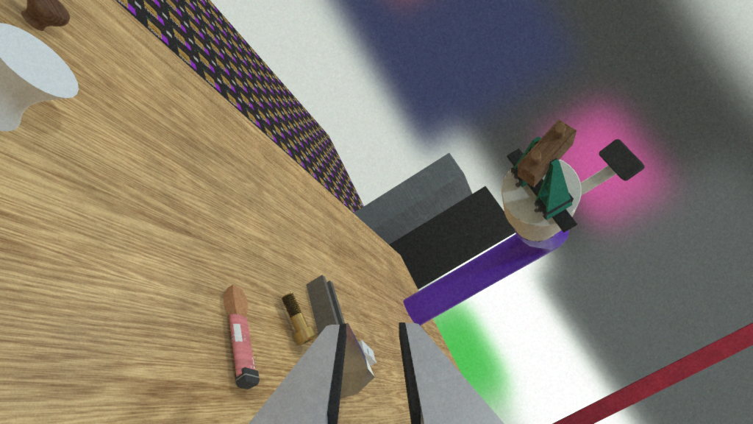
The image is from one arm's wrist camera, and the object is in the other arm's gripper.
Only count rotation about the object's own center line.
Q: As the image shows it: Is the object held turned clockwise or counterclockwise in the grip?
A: Counterclockwise

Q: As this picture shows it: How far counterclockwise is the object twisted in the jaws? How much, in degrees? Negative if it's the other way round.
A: 17

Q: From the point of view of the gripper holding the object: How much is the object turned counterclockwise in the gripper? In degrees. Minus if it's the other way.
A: -17

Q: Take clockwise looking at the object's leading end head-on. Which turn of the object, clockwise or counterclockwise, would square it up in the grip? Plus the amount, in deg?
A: Clockwise, 17 degrees
